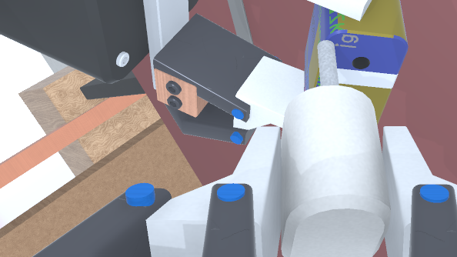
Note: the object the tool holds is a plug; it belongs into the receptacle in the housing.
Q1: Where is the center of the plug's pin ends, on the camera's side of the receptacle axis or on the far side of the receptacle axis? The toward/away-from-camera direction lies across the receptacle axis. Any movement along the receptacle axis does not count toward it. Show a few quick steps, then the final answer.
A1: Leading end at [320, 70], receptacle at [353, 86]
Gap along the axis ≈ 0.5 mm
Pushed straight in, it lands at [320, 69]
Its miss has a component of 18.0 px towards the camera
Scale that way ≈ 2.43 px/mm
Offset = 18.0 / 2.43 = 7.4 mm
Final answer: camera's side
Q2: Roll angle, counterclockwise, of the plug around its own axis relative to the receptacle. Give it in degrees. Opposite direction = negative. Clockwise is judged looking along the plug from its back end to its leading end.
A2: 1
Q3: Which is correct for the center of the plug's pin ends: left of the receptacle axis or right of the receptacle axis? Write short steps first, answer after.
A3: Leading end at [320, 70], receptacle at [353, 86]
Gap along the axis ≈ 0.5 mm
Pushed straight in, it lands at [320, 69]
Its miss has a component of 32.3 px left
Scale that way ≈ 3.66 px/mm
Offset = 32.3 / 3.66 = 8.8 mm
Final answer: left
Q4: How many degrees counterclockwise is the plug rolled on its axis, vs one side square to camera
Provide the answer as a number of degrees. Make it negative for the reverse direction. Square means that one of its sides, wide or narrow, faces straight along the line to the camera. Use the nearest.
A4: -11
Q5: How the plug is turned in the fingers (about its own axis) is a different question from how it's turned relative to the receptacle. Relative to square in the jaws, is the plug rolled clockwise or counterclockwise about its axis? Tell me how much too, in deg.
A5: 9 degrees clockwise
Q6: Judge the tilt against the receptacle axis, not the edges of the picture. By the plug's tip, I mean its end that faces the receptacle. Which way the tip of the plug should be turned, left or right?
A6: It should be turned to the right.
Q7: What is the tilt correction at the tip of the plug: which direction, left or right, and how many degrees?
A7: Right, 3°
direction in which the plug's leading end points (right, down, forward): [-0.04, -0.72, 0.70]
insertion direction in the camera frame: [0.01, -0.73, 0.68]
